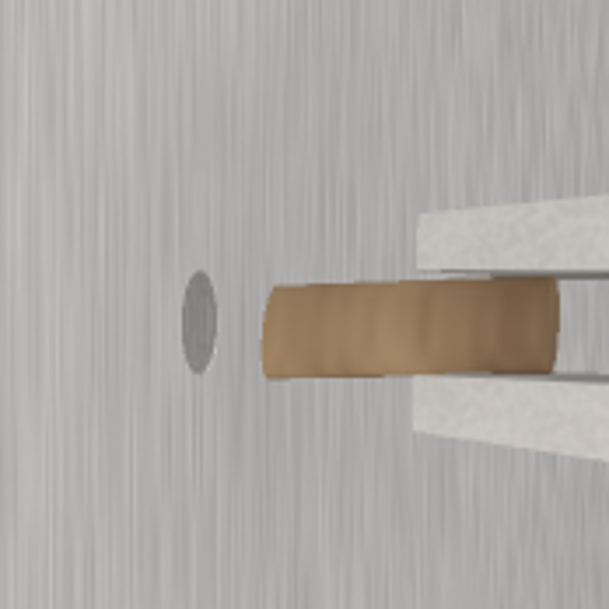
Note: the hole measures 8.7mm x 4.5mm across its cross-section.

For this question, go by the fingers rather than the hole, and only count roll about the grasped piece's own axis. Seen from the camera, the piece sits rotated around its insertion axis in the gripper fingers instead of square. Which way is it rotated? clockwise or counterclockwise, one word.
clockwise
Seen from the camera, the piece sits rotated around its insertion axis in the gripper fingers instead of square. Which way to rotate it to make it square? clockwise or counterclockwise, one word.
counterclockwise
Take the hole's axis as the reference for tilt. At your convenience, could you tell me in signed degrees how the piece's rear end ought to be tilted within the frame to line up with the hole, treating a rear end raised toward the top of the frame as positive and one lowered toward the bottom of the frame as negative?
-6°
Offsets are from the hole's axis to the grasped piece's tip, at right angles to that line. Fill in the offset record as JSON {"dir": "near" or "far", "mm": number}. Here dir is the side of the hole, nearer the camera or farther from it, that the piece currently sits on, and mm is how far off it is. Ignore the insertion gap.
{"dir": "far", "mm": 2.3}
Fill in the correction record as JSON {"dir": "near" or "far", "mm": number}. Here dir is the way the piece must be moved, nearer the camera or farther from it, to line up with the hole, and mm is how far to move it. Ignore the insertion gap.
{"dir": "near", "mm": 2.3}
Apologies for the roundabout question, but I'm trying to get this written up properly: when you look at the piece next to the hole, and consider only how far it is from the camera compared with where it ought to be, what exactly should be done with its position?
Move it closer to the camera
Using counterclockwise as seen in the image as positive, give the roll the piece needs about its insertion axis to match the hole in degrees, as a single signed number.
26
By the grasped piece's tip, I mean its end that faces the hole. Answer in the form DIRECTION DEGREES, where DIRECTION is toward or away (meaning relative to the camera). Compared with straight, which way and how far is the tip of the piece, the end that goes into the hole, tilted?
toward 16
